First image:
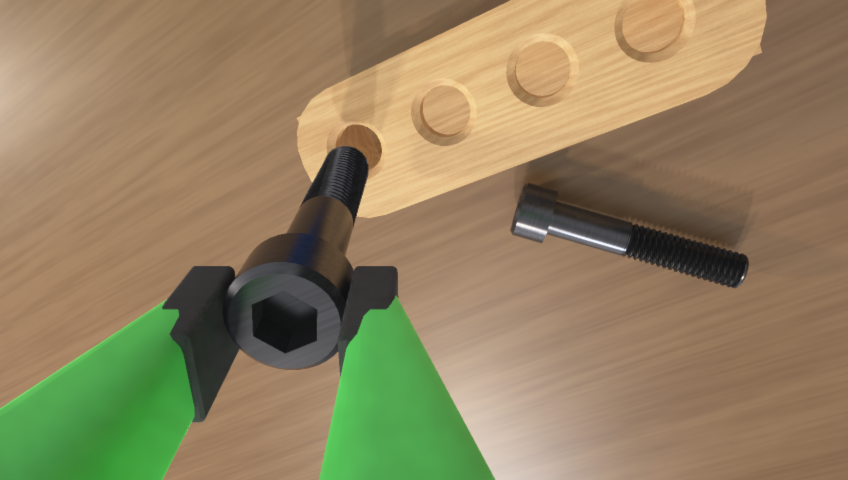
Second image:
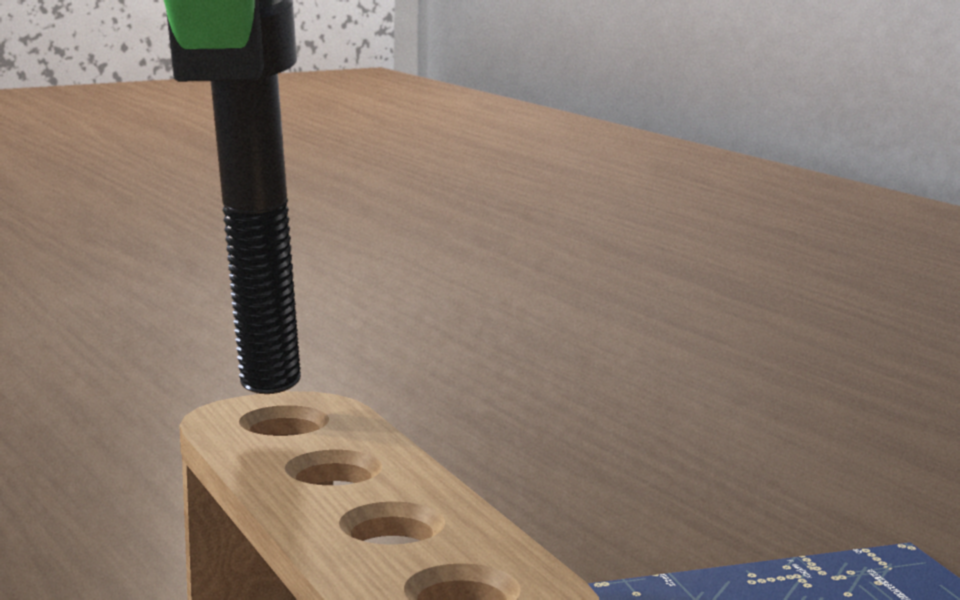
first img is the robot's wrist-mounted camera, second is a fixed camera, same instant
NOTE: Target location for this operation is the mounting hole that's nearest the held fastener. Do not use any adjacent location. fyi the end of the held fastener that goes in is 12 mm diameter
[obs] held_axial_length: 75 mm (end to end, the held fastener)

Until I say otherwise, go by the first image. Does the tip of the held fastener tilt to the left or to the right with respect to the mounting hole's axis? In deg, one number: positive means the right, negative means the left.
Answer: -13

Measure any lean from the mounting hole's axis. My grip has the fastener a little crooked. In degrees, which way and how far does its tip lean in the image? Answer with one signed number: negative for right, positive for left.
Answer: 13°

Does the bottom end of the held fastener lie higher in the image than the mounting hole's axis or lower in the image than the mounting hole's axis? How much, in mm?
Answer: lower, 2 mm

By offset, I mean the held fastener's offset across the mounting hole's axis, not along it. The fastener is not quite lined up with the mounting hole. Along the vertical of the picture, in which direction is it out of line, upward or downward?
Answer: Downward

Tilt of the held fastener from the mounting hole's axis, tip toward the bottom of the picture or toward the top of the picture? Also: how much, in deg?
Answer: up, 2°

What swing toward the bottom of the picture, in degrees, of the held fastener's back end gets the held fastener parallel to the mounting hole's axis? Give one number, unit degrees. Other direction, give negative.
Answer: -2
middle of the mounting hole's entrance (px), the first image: (356, 150)
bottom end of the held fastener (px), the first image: (347, 166)
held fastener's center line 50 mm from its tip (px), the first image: (314, 249)
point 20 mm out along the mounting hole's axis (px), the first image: (329, 169)
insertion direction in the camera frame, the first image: [0.22, -0.38, 0.90]
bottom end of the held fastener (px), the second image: (270, 379)
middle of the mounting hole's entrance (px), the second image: (284, 420)
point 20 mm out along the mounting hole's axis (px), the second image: (282, 320)
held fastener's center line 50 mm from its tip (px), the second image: (249, 134)
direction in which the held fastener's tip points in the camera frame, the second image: [0.01, 0.88, 0.47]
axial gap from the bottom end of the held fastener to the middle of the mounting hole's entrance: 8 mm
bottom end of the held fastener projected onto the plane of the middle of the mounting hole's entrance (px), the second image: (271, 420)
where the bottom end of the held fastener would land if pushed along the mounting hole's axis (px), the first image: (357, 158)

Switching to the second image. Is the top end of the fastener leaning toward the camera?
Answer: Yes

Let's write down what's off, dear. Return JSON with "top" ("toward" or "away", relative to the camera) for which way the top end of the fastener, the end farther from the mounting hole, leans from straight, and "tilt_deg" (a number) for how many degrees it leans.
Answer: {"top": "toward", "tilt_deg": 12}
